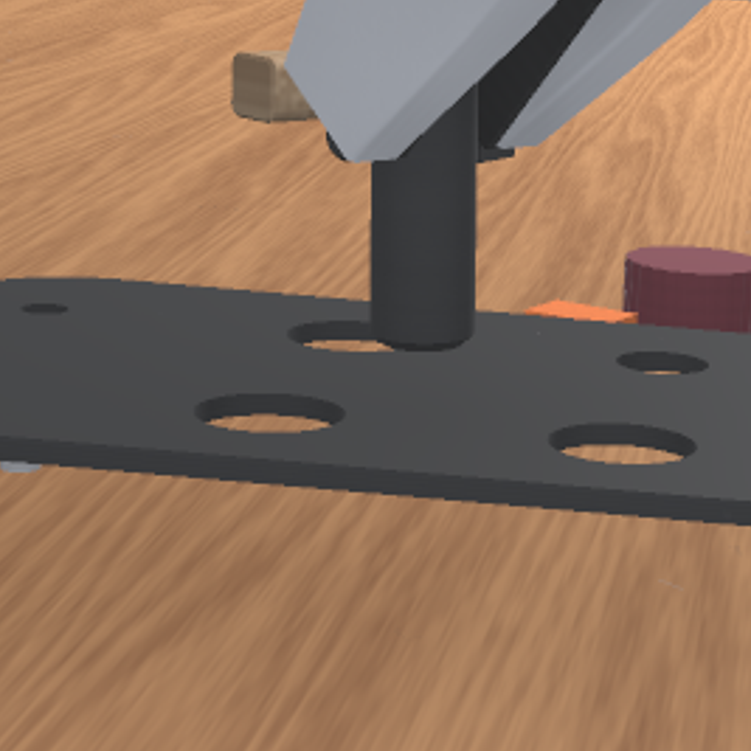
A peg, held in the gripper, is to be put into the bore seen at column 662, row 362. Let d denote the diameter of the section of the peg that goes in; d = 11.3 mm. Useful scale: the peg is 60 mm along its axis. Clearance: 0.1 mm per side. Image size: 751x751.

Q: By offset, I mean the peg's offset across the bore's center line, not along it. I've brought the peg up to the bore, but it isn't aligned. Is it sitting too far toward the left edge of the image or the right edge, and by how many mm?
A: The left edge, 28 mm
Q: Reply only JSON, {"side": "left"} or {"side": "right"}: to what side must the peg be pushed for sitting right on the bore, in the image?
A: {"side": "right"}
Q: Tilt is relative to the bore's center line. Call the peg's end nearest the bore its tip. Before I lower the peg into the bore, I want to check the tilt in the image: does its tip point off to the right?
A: Yes
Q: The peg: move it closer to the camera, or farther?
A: Farther
